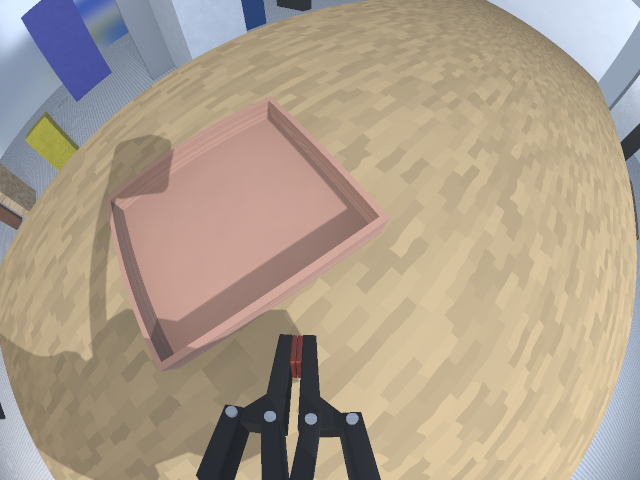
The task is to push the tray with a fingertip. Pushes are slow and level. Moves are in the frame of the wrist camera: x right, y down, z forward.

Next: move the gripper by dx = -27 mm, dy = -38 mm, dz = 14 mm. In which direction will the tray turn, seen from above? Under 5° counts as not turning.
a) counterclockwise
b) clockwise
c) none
c

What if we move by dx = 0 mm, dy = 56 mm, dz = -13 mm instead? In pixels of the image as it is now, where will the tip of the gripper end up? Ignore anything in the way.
(300, 441)

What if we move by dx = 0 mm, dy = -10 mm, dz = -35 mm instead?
(290, 356)
